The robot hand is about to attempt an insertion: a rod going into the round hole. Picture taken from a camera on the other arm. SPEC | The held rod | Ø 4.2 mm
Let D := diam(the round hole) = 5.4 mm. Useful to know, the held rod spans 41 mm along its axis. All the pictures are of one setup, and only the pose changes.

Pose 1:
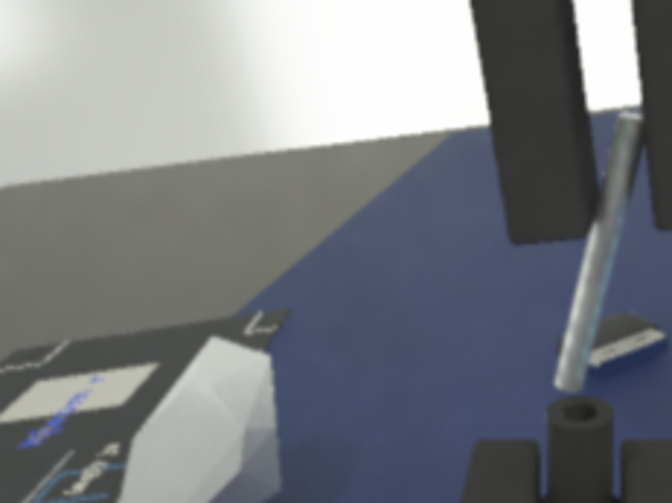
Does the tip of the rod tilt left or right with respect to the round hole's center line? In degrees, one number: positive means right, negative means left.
-13

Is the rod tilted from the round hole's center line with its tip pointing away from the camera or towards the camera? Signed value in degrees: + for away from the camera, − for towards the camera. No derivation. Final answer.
1

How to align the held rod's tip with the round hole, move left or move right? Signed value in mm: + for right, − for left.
1.8
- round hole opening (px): (580, 411)
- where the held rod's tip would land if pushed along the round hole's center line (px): (568, 409)
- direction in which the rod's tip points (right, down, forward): [-0.20, 0.90, 0.40]
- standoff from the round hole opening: 3.9 mm

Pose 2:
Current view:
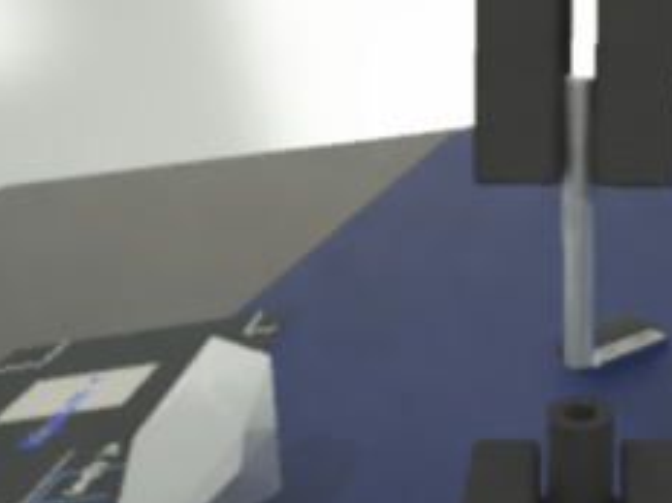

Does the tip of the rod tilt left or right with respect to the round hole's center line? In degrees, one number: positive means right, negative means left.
0

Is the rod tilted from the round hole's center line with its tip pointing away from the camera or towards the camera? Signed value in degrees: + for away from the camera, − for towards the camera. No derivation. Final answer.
0

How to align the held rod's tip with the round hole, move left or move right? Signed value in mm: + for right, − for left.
0.2
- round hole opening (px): (580, 411)
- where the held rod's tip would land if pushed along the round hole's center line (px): (578, 411)
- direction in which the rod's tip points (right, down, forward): [0.01, 0.92, 0.38]
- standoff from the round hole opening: 8.0 mm

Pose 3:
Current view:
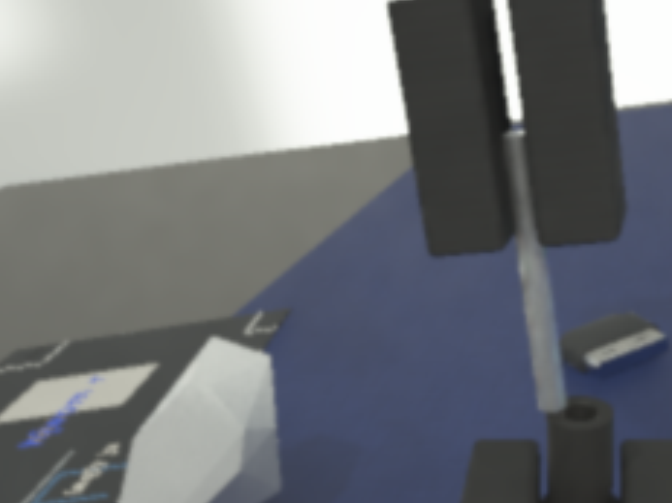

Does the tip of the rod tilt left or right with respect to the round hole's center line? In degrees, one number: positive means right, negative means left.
6

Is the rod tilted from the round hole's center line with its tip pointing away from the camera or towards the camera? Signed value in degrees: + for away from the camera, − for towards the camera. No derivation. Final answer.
-5

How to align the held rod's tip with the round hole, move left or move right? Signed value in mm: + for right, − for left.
4.0
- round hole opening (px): (580, 411)
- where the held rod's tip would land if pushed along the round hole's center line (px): (553, 410)
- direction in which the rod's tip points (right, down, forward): [0.13, 0.95, 0.30]
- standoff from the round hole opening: 0.4 mm

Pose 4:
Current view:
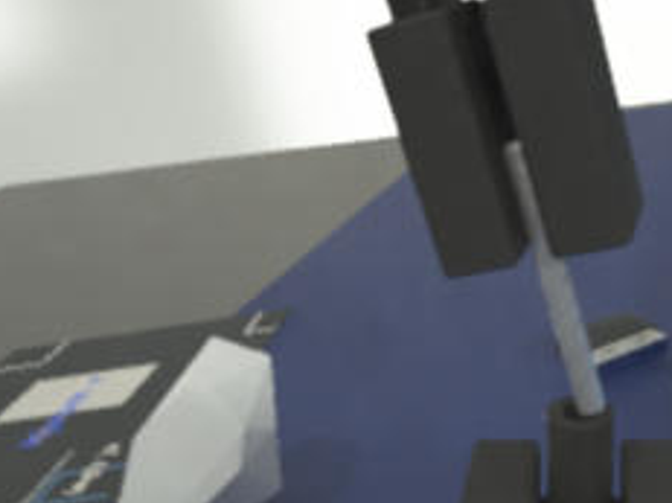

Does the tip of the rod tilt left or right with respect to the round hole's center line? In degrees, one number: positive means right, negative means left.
14

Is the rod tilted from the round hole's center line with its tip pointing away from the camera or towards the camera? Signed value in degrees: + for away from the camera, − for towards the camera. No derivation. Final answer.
-1

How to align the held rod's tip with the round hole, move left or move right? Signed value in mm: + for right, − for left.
-1.8
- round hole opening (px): (580, 411)
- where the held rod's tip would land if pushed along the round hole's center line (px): (592, 412)
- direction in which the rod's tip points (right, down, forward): [0.26, 0.90, 0.34]
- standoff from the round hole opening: 0.6 mm

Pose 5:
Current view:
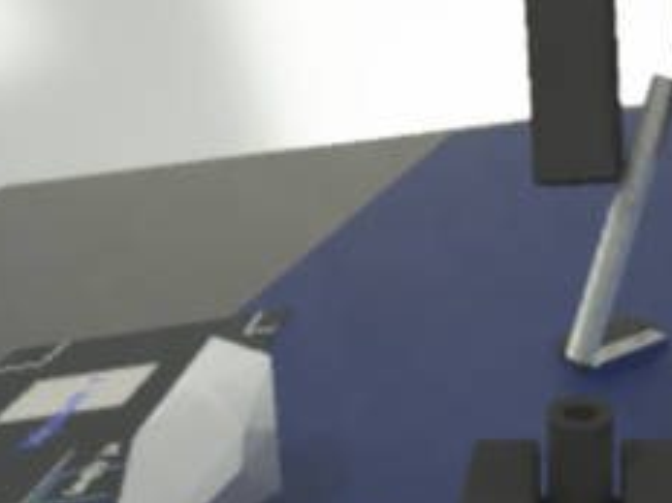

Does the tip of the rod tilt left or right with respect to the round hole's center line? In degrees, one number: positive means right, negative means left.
-16

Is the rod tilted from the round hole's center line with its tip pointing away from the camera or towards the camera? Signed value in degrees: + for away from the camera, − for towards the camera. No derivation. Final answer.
-6

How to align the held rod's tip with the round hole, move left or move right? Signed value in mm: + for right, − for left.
0.0
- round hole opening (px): (580, 411)
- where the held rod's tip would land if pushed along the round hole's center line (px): (580, 416)
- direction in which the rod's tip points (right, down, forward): [-0.27, 0.92, 0.29]
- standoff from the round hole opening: 9.5 mm

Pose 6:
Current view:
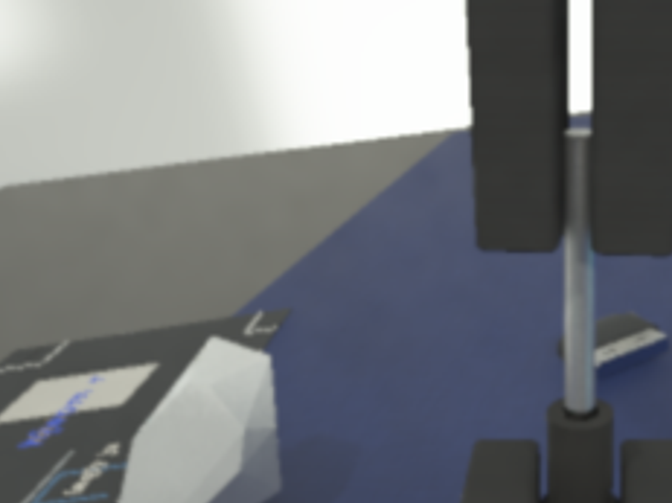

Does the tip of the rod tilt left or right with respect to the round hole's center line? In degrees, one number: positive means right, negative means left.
0

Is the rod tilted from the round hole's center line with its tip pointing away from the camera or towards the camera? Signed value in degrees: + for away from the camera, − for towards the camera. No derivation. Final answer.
0

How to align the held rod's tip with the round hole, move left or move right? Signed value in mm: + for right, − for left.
0.0
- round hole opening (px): (580, 411)
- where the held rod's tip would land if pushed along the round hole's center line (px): (580, 411)
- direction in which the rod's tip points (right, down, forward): [0.02, 0.92, 0.38]
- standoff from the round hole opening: 0.9 mm

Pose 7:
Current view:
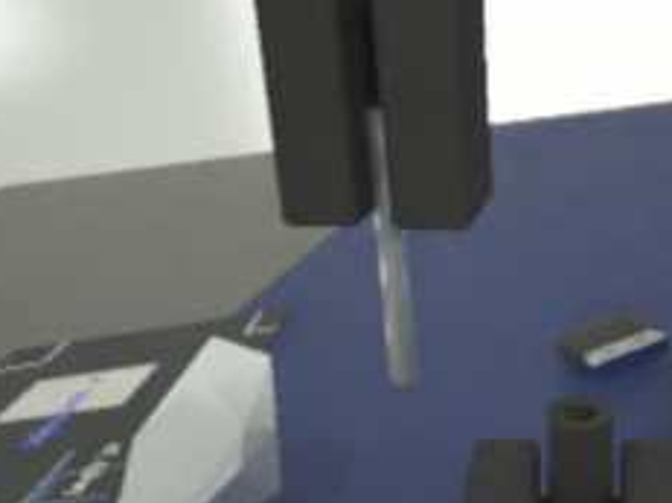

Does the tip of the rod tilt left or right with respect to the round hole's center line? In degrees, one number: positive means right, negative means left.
0

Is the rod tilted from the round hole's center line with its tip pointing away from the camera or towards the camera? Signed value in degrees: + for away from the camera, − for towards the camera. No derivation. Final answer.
0

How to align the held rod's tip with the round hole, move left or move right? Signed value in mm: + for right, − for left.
26.1
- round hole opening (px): (580, 411)
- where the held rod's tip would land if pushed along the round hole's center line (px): (406, 400)
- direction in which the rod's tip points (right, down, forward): [0.02, 0.92, 0.38]
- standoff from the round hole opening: 3.5 mm

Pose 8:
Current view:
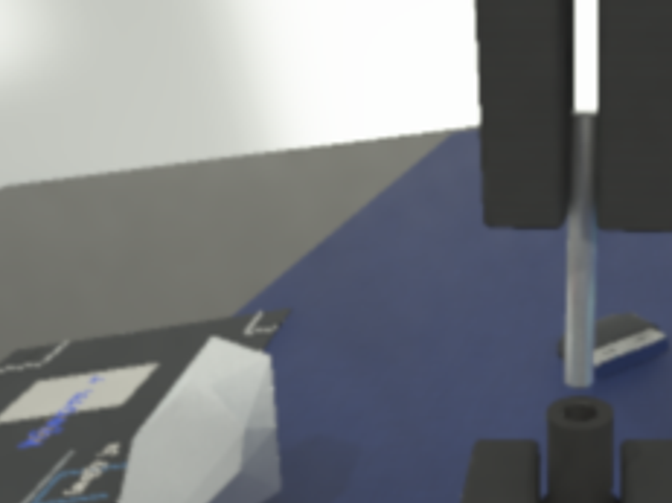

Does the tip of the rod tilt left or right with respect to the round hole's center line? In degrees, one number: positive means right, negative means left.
-2

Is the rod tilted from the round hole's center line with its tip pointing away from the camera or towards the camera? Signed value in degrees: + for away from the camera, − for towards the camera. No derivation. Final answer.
0

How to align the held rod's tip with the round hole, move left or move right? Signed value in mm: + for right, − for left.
0.1
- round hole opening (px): (580, 411)
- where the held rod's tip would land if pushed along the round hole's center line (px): (579, 399)
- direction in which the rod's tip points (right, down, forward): [-0.01, 0.92, 0.38]
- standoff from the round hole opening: 2.9 mm
